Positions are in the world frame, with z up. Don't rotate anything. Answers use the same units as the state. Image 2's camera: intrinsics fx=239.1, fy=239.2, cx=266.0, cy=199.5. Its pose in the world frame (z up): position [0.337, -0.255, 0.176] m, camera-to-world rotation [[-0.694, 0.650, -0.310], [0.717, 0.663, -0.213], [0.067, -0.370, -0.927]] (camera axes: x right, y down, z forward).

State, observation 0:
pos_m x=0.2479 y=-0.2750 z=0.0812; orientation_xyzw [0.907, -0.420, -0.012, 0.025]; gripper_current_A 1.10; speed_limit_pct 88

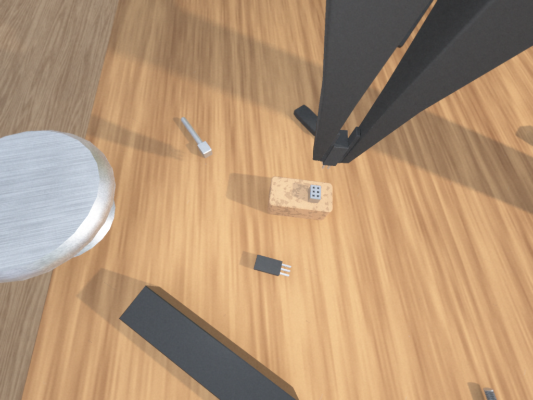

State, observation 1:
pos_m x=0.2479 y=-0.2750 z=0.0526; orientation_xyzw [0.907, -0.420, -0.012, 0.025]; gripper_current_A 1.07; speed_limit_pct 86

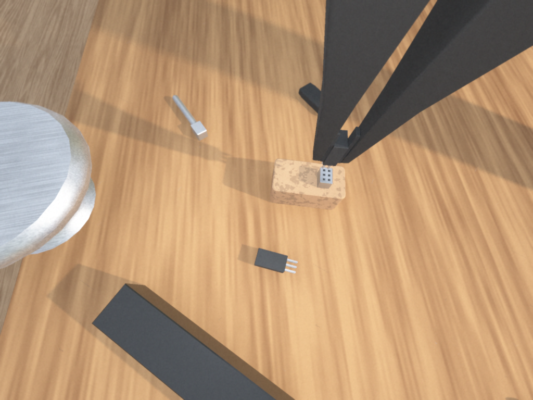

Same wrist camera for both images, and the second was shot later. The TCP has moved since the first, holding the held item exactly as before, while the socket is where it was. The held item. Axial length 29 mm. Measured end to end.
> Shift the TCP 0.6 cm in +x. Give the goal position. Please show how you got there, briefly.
Now at x=0.2479 y=-0.2750 z=0.0526
Move by x=0.0060 y=0.0000 z=0.0000
x: 0.2479 + 0.0060 = 0.2539
y: -0.2750 + 0.0000 = -0.2750
z: 0.0526 + 0.0000 = 0.0526
=> x=0.2539 y=-0.2750 z=0.0526

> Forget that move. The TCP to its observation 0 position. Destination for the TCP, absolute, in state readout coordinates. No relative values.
x=0.2479 y=-0.2750 z=0.0812

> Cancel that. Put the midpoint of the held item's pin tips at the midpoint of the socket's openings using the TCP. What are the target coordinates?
x=0.2480 y=-0.2700 z=0.0434
